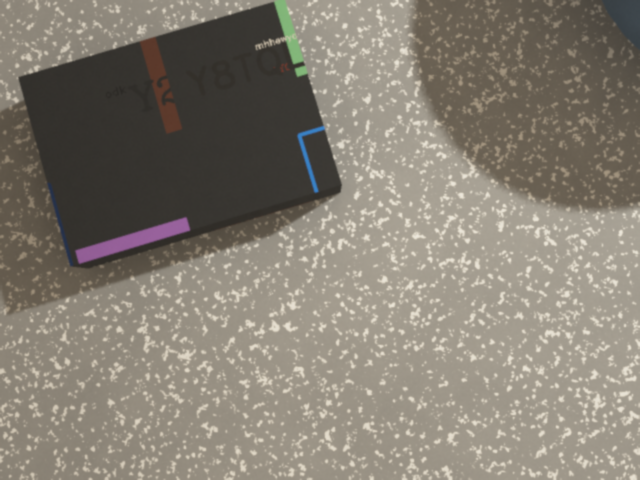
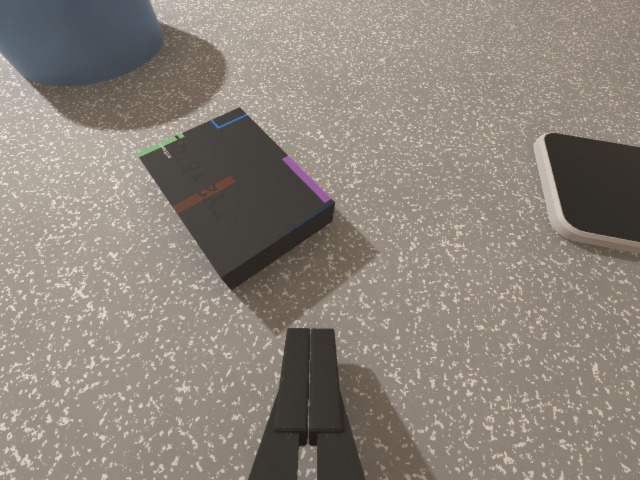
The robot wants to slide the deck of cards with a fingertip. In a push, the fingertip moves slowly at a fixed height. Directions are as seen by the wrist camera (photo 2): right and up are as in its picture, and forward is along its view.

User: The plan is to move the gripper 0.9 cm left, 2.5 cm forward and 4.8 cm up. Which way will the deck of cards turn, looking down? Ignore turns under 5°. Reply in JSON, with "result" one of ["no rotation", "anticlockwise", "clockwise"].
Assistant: {"result": "anticlockwise"}
